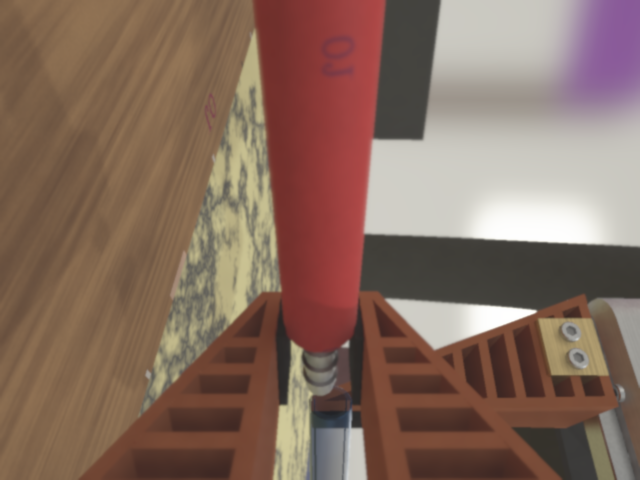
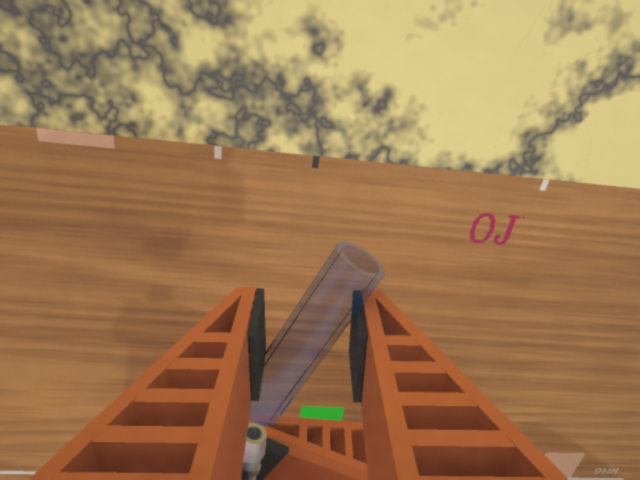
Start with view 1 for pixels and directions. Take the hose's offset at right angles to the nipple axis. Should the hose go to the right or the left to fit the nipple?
It should go to the left.

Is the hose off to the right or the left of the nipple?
It's off to the right.

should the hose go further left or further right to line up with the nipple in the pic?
further left

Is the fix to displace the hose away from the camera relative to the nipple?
No

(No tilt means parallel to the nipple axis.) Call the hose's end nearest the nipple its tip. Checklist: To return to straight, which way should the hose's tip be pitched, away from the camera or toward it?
The tip should be pitched 15° toward the camera.

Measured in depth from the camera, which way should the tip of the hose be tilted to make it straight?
Toward the camera

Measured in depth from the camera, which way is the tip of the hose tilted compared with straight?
Away from the camera
